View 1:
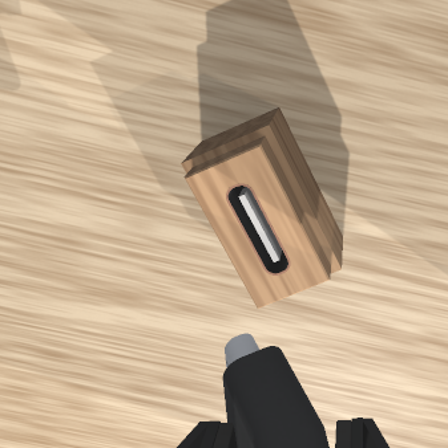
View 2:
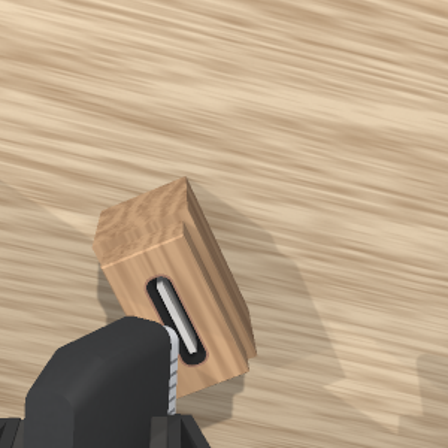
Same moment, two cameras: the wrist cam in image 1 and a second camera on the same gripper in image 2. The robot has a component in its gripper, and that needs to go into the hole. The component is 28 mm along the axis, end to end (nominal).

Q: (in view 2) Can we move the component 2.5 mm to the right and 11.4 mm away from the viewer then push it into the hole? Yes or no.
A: No. Tilt the component's tail end 30° to the right and 16° away from the viewer, pivoting on its leading end. Turn it 23° anticlockwise, as seen from its tail end. Then make that move, and push it straight in.
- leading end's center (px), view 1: (241, 378)
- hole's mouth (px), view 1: (258, 230)
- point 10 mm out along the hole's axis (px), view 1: (251, 250)
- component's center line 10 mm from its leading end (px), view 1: (263, 425)
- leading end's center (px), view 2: (162, 397)
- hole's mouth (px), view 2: (176, 321)
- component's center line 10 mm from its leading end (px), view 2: (127, 423)
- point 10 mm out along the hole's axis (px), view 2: (177, 350)
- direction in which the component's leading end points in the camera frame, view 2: [0.49, 0.02, 0.87]
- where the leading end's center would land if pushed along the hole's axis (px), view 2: (165, 275)
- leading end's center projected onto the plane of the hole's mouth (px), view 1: (270, 274)
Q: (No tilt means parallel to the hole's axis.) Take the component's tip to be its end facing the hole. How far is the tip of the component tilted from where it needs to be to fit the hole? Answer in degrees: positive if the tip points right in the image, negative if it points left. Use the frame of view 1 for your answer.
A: -34°
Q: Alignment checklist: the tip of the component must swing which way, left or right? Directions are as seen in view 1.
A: right
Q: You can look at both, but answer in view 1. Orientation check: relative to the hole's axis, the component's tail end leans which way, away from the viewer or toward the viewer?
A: away
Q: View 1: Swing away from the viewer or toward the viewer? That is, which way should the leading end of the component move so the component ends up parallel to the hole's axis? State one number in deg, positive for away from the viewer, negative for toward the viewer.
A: 5
